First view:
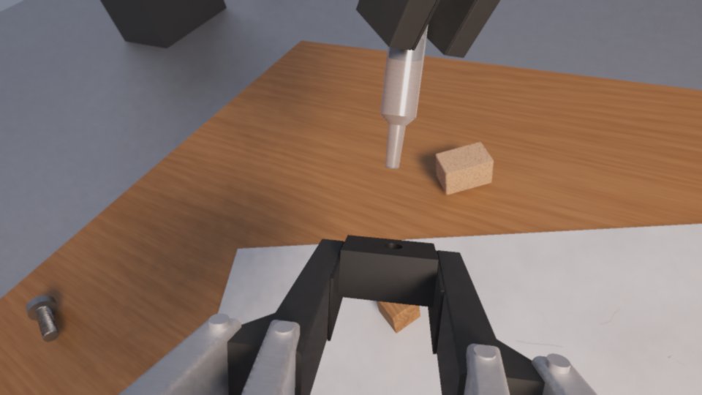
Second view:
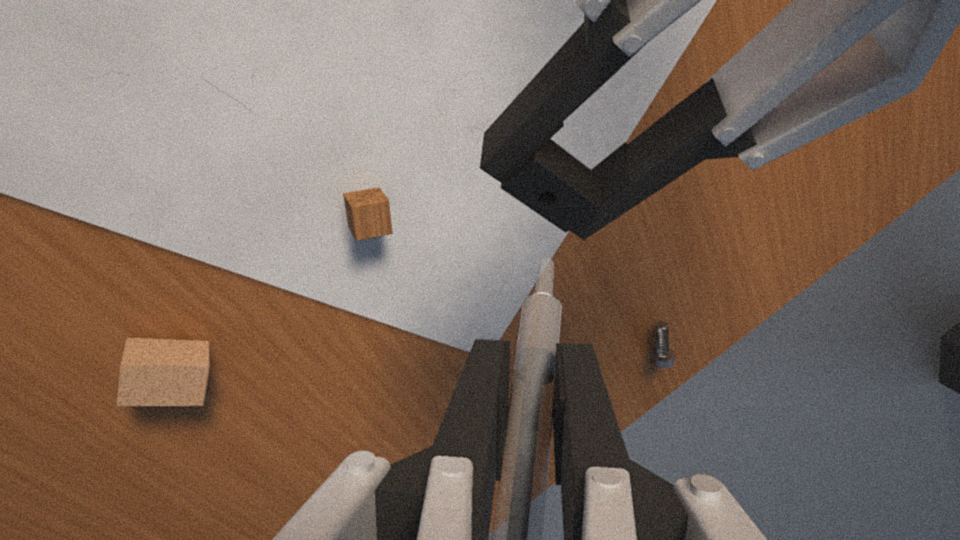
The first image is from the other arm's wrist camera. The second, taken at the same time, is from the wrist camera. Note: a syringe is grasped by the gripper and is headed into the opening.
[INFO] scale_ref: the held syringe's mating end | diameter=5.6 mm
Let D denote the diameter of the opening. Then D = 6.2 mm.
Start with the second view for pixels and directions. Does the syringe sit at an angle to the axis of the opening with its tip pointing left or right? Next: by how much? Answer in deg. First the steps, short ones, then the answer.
Tip at (546, 263)
50 mm back along its center line: (531, 405)
If it were straight, that would be at (538, 407)
The difference has a component of 7.2 px left
At about 3.81 px/mm, that's 7.2 / 3.81 = 1.9 mm
Its tail end leans asin(1.9 / 50) = 2° that way, so its tip points right
Answer: 2° right

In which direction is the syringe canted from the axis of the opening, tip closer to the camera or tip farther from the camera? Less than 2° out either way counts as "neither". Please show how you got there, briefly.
If it were straight, the syringe would be seen about 50° from end-on
It's seen about 49° from end-on
Its tail end leans 50 - 49 = 1° closer to the camera, so its tip points farther from the camera
Answer: neither

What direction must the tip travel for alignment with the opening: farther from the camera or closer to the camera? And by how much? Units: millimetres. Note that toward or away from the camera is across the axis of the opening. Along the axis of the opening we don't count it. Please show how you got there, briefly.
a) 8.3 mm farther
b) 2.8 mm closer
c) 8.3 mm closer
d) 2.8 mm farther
The second view: tip at (546, 263), opening at (547, 197)
The first view: tip at (391, 167), opening at (393, 246)
Let g be the gap along the axis, d the offset away from the second view's camera, and s the offset to the right in the second view
s ≈ 1.2 mm
In the second view it looks 20.7 mm out along the axis: 0.69 g + 0.73 d = 20.7
In the first view it looks 26.1 mm out along the axis: 0.95 g + 0.23 d - 0.21 s = 26.1
Solving: g = 27.1 mm, d = 2.8 mm
Answer: b

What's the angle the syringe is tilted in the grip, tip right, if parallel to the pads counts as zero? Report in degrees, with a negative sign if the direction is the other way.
+4
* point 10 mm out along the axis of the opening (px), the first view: (396, 218)
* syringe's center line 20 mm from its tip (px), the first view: (399, 106)
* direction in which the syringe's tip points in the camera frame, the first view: [-0.10, 0.98, 0.19]
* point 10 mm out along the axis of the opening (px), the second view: (545, 218)
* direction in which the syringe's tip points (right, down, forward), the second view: [0.16, -0.76, 0.63]
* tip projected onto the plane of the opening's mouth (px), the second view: (550, 204)
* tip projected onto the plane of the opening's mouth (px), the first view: (385, 244)

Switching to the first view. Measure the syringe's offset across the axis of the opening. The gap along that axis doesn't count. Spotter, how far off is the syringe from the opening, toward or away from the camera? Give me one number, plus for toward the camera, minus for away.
-1.4 mm

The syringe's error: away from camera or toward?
Away from the camera.
